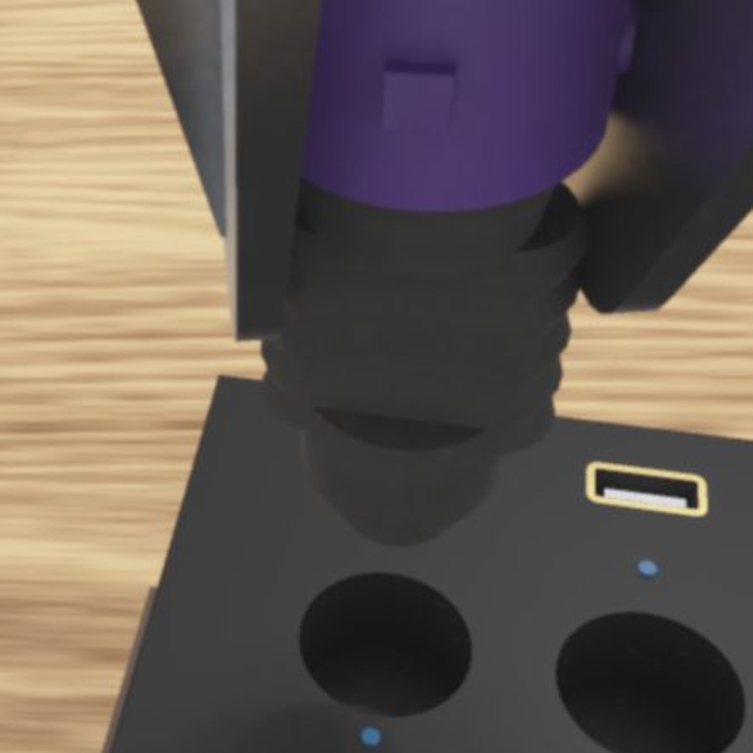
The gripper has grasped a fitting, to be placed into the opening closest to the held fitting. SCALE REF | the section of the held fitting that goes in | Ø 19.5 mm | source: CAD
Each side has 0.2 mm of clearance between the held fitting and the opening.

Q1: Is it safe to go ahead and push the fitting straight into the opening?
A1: Yes. It's lined up and straight, so slide it straight in.
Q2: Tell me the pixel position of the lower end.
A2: (396, 502)
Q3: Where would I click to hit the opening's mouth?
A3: (384, 641)
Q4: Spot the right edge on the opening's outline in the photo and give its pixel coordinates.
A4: (472, 652)
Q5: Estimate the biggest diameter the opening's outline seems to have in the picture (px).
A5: 175 px
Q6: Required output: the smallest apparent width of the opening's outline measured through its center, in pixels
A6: 142 px
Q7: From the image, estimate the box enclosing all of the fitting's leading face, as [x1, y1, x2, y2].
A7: [339, 459, 453, 546]
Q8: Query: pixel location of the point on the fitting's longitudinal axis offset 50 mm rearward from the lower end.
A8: (429, 96)
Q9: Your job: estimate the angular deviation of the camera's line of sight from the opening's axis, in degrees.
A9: 34.0 degrees
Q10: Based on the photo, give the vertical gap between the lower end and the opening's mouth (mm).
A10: 25.5 mm
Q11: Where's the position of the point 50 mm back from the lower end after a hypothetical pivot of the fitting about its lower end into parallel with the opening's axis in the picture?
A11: (430, 95)
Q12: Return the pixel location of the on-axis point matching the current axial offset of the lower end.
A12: (396, 502)
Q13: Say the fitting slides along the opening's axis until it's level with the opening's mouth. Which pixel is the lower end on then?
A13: (384, 641)
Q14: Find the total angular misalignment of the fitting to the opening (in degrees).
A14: 0.3 degrees
